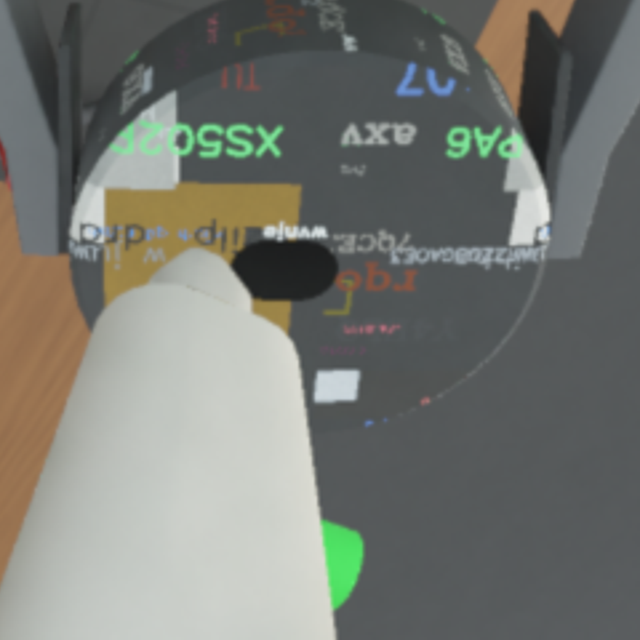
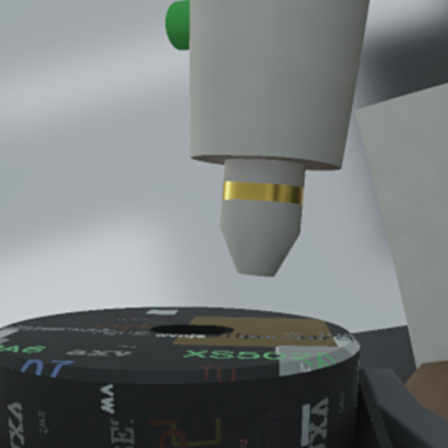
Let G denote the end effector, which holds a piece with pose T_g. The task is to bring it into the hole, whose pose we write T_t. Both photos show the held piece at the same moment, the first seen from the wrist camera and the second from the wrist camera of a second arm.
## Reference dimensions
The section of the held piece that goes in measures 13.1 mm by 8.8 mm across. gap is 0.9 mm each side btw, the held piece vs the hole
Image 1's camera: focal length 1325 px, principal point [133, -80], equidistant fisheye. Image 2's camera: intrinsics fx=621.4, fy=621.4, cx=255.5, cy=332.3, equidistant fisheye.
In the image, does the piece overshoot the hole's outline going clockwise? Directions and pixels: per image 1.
Yes.

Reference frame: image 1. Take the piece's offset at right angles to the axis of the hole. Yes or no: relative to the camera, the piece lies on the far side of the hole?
No

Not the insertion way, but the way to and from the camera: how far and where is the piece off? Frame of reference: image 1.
10 mm too close to the camera

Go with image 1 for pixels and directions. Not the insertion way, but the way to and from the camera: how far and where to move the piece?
10 mm farther from the camera

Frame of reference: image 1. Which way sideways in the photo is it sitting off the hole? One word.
left

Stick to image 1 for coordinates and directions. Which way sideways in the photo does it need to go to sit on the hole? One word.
right

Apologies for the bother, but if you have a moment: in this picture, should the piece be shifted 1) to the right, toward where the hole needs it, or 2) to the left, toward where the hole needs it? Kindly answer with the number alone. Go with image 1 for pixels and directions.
1

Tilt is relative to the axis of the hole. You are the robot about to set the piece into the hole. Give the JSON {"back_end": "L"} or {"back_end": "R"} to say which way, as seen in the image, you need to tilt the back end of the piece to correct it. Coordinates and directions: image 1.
{"back_end": "R"}

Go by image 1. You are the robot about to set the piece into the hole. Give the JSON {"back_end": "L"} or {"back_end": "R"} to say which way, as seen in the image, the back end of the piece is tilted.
{"back_end": "L"}
